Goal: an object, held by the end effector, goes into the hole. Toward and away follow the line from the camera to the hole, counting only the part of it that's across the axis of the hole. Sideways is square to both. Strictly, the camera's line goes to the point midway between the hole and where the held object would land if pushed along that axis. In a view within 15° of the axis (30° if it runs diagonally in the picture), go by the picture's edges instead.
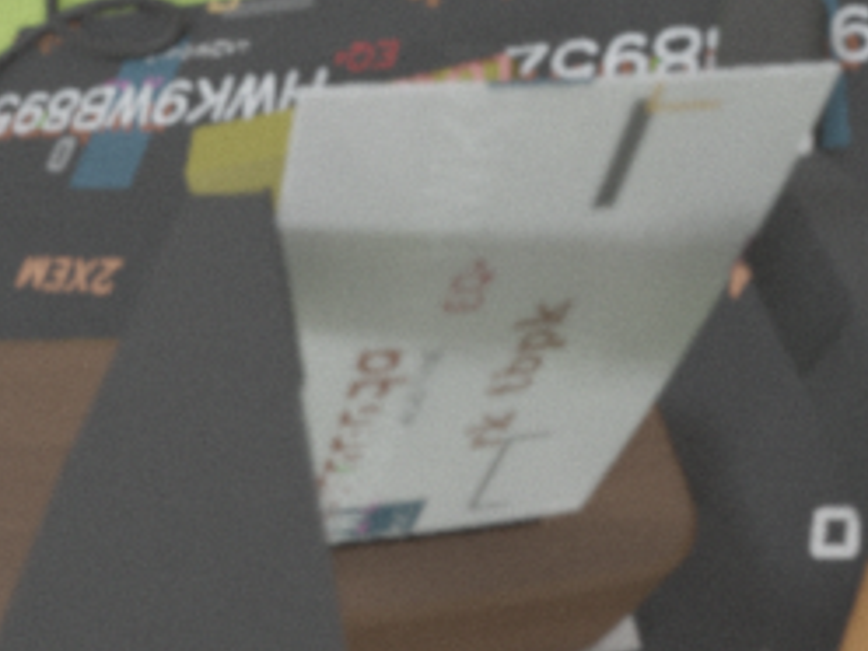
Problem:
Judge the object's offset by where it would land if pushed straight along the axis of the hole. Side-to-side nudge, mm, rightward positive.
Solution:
-5.0 mm
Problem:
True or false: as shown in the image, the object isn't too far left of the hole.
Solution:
True
